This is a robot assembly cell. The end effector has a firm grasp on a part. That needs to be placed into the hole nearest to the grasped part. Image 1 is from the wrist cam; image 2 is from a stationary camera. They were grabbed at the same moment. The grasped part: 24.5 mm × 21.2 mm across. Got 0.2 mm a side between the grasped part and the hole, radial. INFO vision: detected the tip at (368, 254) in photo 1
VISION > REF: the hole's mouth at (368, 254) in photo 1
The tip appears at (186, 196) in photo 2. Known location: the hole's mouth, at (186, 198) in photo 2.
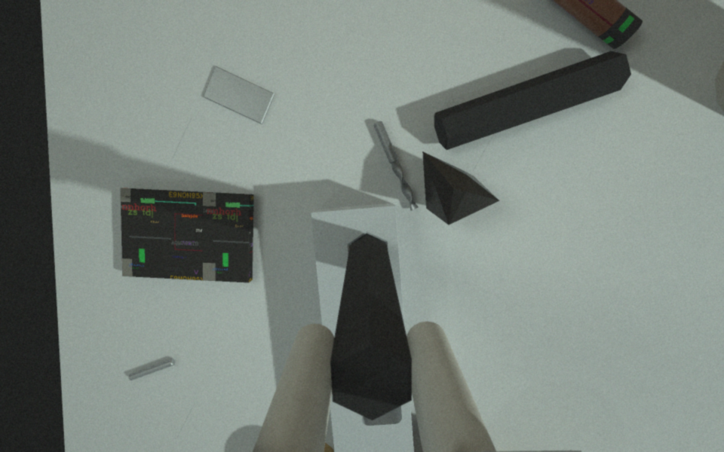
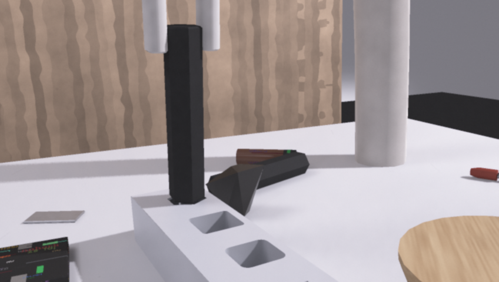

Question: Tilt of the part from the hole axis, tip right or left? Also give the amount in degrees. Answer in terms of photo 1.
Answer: 0°
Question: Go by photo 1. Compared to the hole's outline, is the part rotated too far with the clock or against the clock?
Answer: with
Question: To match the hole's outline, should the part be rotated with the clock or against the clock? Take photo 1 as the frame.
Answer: against
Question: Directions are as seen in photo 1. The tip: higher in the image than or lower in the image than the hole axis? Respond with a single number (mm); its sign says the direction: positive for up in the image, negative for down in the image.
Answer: 0.0
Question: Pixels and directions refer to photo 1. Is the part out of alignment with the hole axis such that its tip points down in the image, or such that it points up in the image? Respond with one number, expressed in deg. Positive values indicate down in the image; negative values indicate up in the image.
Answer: -6
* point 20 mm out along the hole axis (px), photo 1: (368, 261)
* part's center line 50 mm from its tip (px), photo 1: (369, 288)
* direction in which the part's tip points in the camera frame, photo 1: [0.01, -0.22, 0.98]
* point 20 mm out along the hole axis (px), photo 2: (184, 170)
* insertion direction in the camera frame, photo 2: [0.03, 0.97, 0.23]
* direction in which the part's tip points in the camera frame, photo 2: [-0.02, 0.95, 0.32]
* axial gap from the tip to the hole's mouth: 1.4 mm
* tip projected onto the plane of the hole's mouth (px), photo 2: (187, 198)
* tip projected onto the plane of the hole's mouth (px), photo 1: (368, 254)
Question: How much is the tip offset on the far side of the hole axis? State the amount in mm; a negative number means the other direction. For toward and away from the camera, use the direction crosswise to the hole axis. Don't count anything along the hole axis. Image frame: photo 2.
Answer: +0.1
